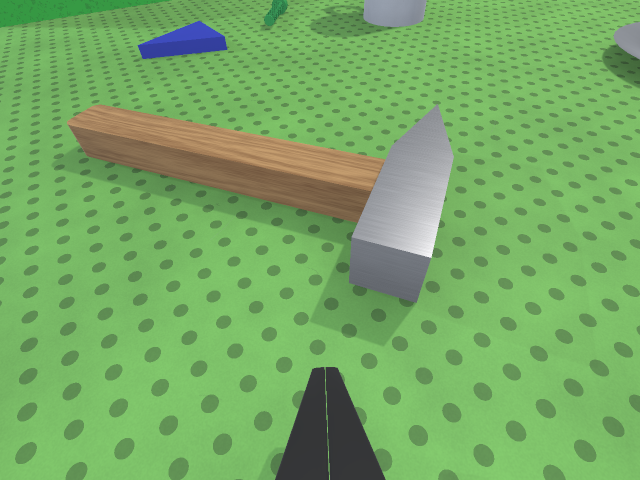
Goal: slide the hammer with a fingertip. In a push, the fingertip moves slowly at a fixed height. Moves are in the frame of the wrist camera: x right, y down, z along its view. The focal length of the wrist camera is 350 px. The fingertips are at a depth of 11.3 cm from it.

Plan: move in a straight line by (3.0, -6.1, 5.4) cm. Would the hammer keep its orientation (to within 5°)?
Yes.

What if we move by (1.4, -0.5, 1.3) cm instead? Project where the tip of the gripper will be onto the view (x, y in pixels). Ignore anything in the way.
(364, 344)

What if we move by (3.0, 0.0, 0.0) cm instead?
(419, 374)
